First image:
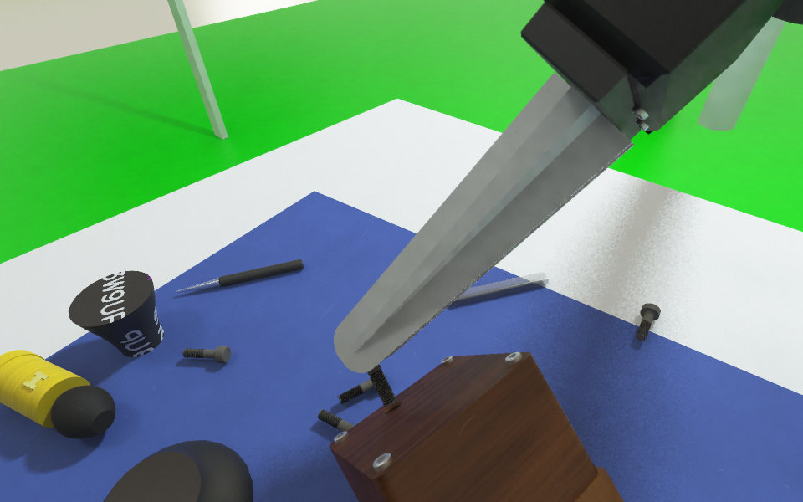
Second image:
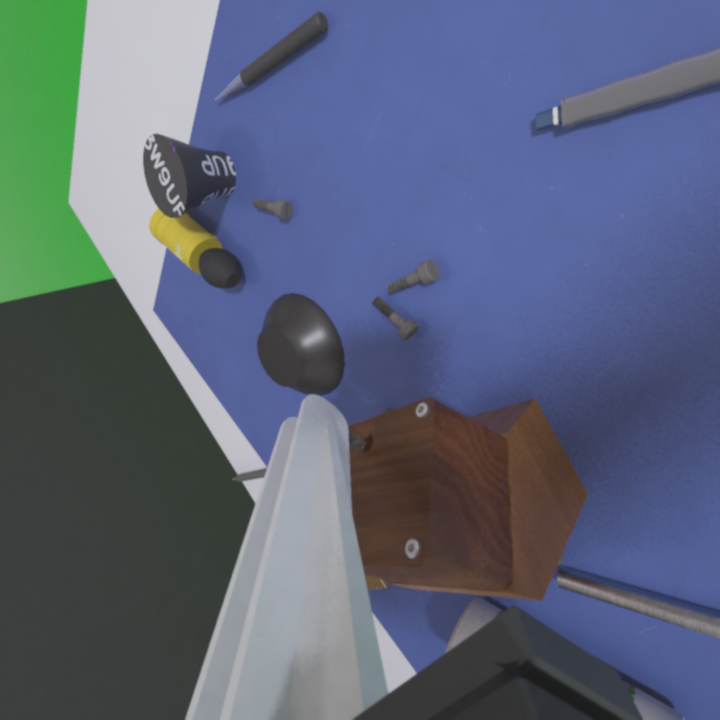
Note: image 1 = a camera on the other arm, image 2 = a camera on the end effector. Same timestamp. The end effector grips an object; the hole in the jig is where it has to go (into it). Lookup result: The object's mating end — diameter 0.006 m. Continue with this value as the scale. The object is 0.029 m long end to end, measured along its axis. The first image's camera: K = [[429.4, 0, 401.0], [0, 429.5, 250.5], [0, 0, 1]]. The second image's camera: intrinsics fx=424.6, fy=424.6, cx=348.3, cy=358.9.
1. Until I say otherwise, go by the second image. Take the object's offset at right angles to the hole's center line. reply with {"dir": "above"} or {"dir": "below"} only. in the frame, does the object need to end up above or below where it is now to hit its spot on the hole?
{"dir": "above"}
